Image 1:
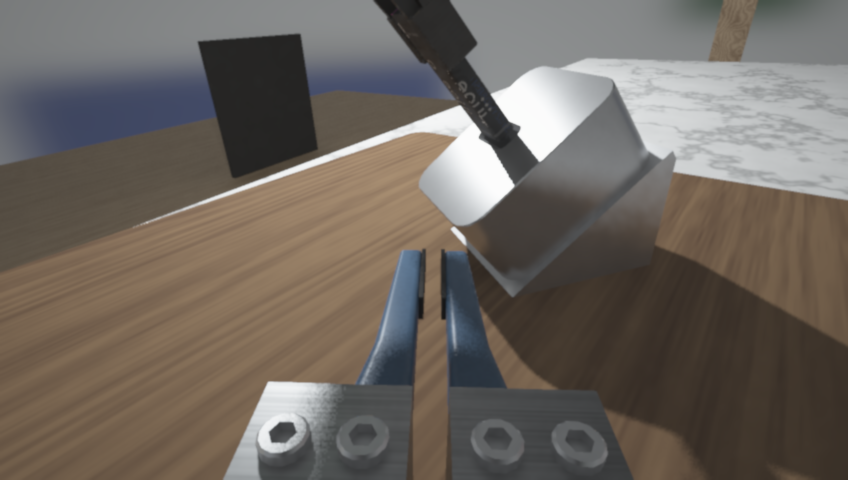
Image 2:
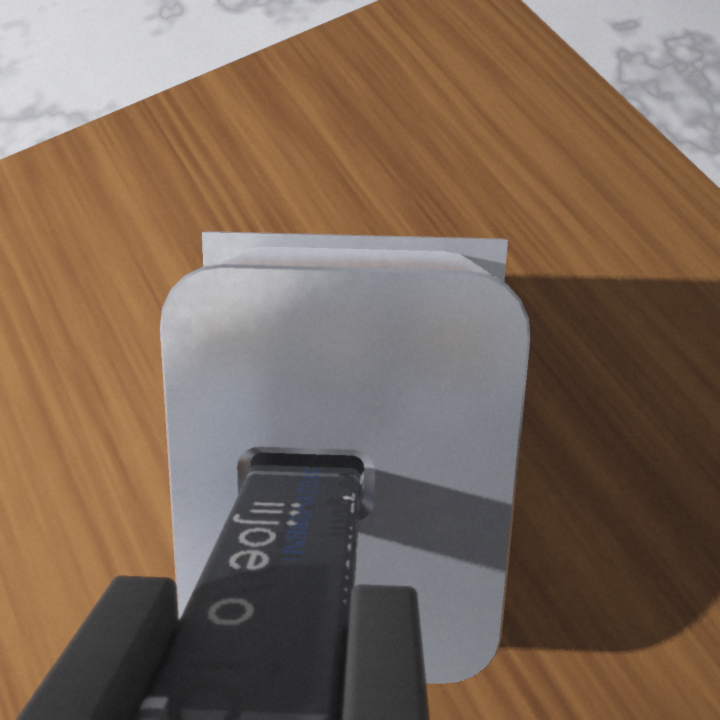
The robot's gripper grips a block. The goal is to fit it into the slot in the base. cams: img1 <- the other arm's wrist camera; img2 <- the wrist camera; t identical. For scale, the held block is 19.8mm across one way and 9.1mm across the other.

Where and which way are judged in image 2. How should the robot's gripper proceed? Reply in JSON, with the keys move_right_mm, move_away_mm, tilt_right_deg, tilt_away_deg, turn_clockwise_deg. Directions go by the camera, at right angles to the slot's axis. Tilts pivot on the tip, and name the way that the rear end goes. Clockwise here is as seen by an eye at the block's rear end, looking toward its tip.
{"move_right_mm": 0.0, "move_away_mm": 0.0, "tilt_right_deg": 0, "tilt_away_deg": 0, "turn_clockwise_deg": 0}
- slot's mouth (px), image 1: [498, 132]
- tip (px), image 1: [496, 129]
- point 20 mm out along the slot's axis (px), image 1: [473, 98]
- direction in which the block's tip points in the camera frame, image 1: [0.61, 0.58, 0.54]
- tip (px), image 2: [304, 489]
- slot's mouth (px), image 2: [305, 484]
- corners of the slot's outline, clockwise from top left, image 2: [247, 456], [364, 460], [363, 512], [249, 508]
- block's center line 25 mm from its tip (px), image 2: [284, 571]
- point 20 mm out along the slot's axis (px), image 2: [290, 544]
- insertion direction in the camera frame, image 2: [0.03, -0.26, 0.97]
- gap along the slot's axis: 2 mm
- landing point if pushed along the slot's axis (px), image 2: [305, 484]
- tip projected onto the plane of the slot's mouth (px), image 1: [498, 132]
